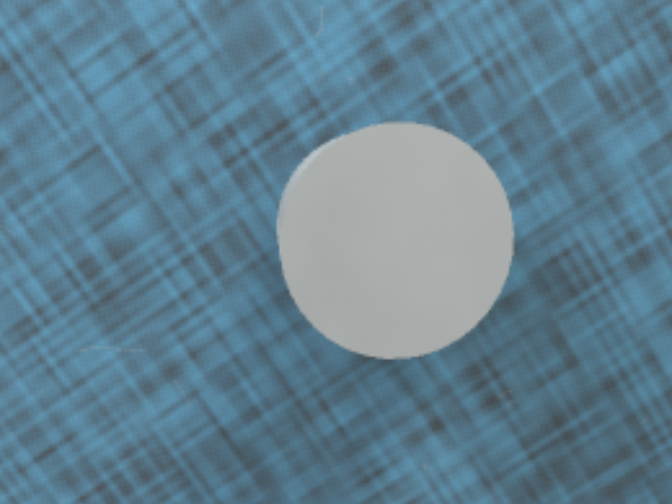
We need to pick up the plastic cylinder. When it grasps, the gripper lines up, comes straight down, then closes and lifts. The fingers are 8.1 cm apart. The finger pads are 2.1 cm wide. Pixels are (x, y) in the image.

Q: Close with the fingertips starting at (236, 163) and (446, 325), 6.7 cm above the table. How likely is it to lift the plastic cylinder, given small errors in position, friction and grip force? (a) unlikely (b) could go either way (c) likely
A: a
